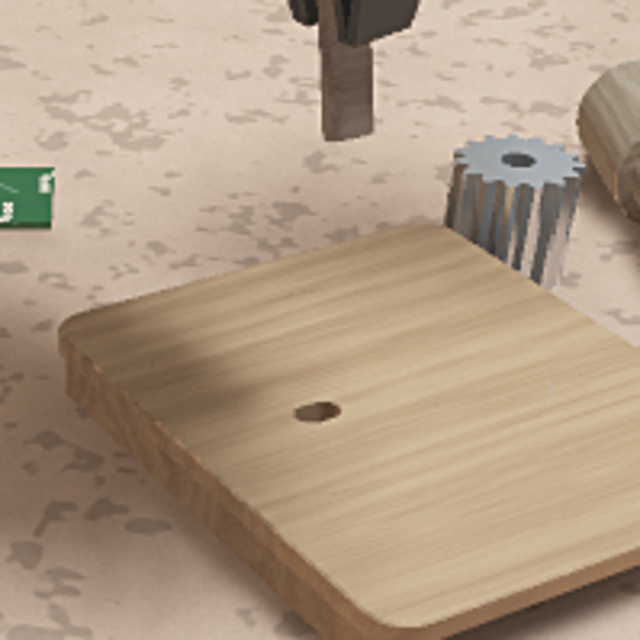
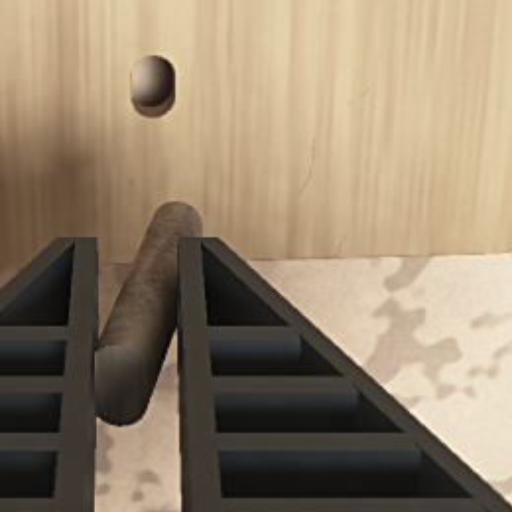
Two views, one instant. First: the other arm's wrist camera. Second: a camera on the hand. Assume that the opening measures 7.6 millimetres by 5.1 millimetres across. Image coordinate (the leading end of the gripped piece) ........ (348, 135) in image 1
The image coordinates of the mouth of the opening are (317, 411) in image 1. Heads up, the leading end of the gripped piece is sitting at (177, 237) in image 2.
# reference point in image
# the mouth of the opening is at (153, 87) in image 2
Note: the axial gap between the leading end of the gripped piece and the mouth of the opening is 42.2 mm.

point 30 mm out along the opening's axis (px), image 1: (339, 224)
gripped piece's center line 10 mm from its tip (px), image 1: (346, 57)
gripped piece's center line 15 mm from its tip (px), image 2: (148, 308)
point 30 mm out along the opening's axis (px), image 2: (175, 190)
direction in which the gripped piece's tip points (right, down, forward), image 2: [0.18, -0.45, 0.87]
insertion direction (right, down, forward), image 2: [-0.06, -0.47, 0.88]
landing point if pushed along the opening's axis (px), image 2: (146, 83)
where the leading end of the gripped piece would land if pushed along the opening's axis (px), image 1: (317, 408)

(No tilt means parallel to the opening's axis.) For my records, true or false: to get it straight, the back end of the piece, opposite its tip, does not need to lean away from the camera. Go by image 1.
True

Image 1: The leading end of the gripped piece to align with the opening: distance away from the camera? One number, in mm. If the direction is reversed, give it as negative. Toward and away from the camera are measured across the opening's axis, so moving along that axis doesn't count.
-1

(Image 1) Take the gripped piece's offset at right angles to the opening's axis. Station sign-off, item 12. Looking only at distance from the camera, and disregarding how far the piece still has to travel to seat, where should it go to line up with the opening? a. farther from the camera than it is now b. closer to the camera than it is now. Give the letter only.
b

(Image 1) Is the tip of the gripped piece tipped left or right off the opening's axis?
right

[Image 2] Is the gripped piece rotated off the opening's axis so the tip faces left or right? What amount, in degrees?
14° right
